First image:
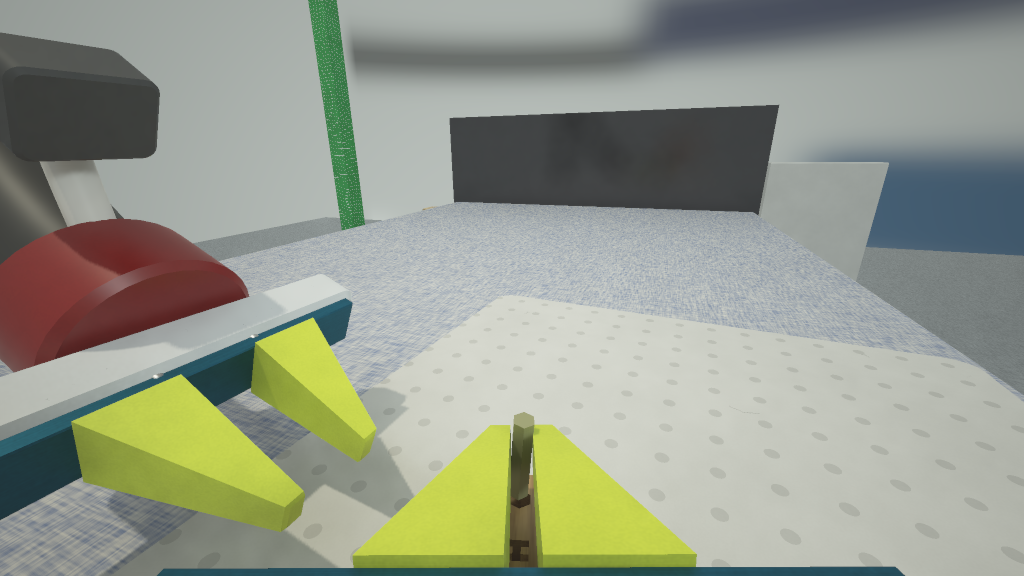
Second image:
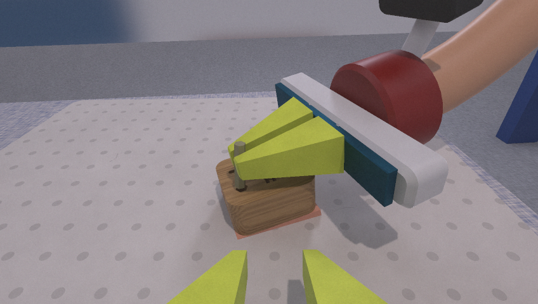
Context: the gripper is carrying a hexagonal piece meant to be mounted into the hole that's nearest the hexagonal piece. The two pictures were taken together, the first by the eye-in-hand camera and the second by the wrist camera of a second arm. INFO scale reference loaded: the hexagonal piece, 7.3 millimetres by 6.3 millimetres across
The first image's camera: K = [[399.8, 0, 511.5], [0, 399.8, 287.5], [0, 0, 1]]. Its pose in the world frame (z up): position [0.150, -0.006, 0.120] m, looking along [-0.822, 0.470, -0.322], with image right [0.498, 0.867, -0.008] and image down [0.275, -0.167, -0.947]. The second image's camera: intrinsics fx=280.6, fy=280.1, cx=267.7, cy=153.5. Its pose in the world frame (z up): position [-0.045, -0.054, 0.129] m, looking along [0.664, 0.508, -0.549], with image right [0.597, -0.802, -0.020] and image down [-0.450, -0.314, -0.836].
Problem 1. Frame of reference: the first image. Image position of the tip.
[518, 490]
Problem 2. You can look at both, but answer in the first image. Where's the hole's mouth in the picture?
[519, 499]
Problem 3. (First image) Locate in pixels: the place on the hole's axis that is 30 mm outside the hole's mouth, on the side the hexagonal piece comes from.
[519, 420]
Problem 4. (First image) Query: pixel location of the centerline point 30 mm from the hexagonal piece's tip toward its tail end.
[523, 423]
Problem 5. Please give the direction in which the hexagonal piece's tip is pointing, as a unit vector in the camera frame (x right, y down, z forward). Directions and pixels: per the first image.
[-0.05, 0.91, 0.41]
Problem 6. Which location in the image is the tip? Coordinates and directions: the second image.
[240, 185]
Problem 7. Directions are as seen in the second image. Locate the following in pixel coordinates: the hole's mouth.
[241, 187]
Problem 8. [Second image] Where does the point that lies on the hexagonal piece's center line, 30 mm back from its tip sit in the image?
[239, 145]
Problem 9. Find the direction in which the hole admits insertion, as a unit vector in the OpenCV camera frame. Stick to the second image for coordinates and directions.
[0.11, 0.81, 0.57]
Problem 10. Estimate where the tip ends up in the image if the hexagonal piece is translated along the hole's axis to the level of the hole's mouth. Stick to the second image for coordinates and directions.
[240, 188]
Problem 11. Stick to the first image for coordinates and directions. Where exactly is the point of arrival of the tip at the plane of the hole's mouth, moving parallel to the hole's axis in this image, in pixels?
[518, 497]
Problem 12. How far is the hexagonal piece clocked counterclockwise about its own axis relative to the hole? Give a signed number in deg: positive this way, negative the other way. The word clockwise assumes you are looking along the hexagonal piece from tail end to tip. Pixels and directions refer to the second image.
3
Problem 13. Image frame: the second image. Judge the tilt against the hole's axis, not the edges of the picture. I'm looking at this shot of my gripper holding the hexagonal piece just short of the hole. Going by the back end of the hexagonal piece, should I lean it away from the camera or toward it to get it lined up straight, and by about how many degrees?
Toward the camera, 5°
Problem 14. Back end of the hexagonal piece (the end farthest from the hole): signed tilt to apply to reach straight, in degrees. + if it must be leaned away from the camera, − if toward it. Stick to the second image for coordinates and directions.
-5°
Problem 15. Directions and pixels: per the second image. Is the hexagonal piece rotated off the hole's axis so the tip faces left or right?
left
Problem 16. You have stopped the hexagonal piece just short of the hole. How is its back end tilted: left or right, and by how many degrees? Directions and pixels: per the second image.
Right, 10°
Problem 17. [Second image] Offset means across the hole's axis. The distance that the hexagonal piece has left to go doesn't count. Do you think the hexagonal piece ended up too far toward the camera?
Yes
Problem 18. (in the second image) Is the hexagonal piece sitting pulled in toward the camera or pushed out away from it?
Pulled in toward the camera, 1 mm.
